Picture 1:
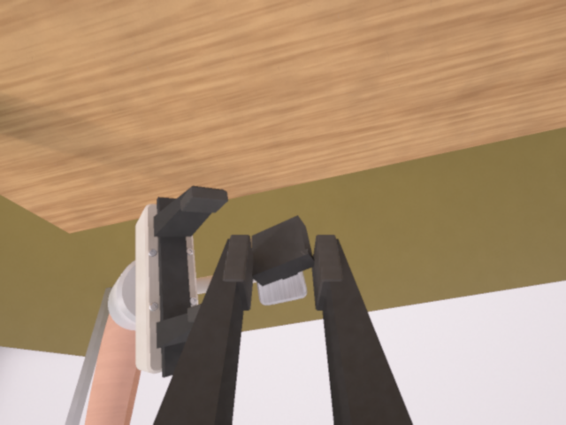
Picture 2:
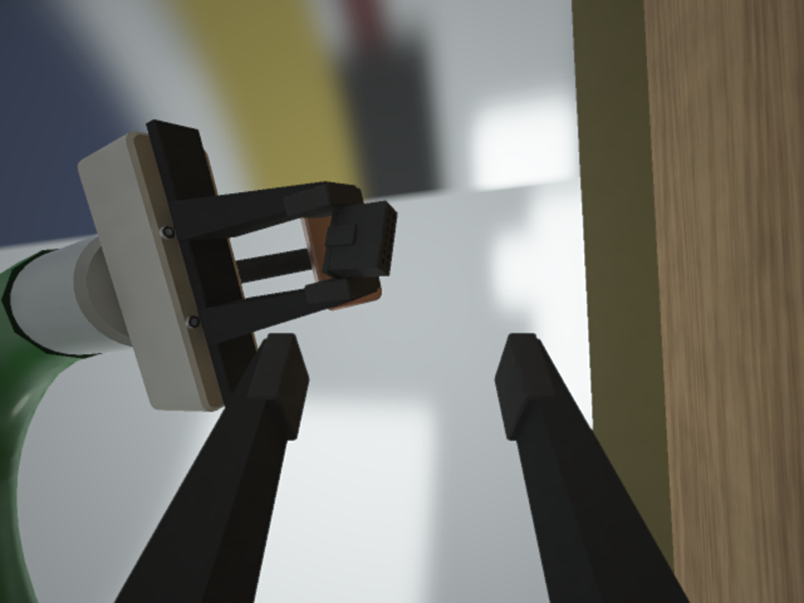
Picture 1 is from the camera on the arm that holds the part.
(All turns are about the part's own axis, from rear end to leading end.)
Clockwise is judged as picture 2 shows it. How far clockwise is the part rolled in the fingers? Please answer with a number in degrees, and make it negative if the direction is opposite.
27.6
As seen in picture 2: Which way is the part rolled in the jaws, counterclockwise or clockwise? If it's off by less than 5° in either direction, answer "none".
Clockwise
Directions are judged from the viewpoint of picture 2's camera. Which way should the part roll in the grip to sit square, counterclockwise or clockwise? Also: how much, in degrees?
Counterclockwise, 27.6°
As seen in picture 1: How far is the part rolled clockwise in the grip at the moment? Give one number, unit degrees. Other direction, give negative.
-27.6
